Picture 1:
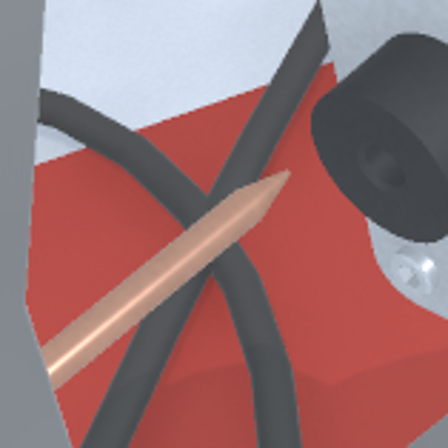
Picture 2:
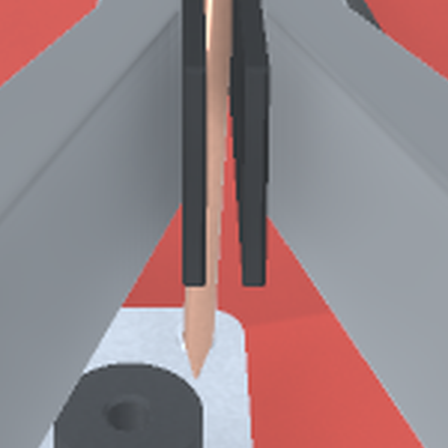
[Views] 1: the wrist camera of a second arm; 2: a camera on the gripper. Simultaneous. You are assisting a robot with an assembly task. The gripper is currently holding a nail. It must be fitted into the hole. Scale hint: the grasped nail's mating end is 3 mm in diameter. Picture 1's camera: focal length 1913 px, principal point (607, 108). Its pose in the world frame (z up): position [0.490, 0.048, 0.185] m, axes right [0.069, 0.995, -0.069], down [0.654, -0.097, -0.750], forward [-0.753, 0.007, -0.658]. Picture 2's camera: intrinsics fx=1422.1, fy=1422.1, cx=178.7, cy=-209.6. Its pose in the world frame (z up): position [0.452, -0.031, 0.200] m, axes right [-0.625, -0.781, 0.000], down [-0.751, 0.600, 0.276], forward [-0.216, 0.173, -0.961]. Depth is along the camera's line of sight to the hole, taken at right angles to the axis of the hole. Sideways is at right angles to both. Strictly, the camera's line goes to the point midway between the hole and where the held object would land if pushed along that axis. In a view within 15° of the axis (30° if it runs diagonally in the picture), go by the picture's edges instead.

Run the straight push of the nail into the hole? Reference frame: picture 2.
No. Swing the nail's back end 2° left, pivoting on its leading end. Shift the nail 6 mm left. Then guide it straight in.
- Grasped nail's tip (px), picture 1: (288, 172)
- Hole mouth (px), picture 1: (381, 169)
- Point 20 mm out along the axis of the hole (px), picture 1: (198, 335)
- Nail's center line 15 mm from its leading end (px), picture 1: (144, 290)
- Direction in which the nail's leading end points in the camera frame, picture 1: [0.60, -0.55, 0.57]
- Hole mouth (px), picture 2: (128, 412)
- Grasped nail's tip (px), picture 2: (196, 377)
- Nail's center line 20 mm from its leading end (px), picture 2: (206, 191)
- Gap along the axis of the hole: 4 mm
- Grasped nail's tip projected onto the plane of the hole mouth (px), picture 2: (195, 409)
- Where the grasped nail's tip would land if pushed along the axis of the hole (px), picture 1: (320, 144)
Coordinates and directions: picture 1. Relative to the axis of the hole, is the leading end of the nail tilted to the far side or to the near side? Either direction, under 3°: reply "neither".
neither
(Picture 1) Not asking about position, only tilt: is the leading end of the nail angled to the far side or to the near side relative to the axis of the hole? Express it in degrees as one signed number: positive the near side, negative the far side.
+1
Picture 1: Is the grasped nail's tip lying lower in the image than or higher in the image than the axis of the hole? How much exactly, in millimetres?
5 mm higher
